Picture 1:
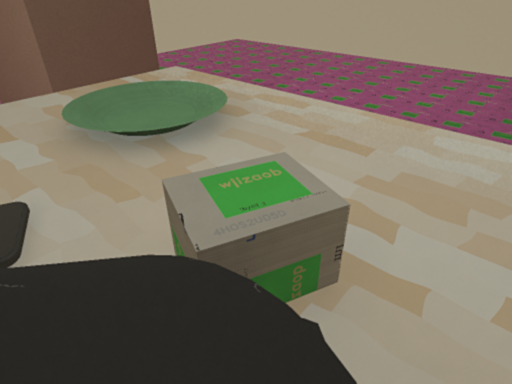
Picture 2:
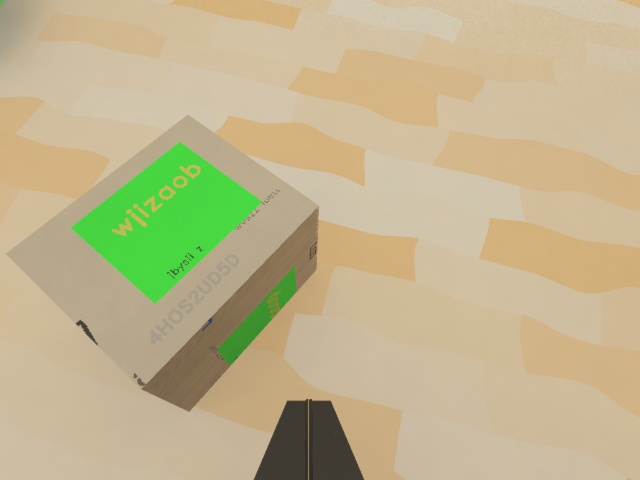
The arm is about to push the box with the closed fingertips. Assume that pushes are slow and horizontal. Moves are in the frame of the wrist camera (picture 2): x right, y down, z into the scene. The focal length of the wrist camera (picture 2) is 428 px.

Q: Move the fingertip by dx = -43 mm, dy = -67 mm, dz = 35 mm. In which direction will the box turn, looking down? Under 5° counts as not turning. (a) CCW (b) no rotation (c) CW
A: a

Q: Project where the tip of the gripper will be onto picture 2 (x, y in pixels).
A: (205, 217)

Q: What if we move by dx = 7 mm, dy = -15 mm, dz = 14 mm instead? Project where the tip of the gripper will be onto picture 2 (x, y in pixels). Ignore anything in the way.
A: (328, 357)

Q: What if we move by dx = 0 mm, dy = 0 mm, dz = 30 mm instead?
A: (310, 384)

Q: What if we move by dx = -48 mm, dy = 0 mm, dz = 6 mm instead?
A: (168, 407)

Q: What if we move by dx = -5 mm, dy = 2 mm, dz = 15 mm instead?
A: (297, 402)
